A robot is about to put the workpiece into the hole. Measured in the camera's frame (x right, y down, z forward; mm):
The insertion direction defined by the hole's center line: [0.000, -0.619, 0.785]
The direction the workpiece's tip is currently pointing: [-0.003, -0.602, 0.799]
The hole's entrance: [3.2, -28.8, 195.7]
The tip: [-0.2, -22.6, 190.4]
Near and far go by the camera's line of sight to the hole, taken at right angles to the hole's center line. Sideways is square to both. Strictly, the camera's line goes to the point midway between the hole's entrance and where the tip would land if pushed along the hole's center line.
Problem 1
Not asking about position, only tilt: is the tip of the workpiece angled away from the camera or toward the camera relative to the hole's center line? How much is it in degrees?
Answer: away, 1 degree

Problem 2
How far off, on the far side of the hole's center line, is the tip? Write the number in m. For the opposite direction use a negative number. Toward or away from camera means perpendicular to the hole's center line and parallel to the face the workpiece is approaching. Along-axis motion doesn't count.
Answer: +0.0015

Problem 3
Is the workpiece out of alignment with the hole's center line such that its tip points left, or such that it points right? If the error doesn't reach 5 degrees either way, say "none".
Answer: none

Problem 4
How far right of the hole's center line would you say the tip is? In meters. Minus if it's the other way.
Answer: -0.0035
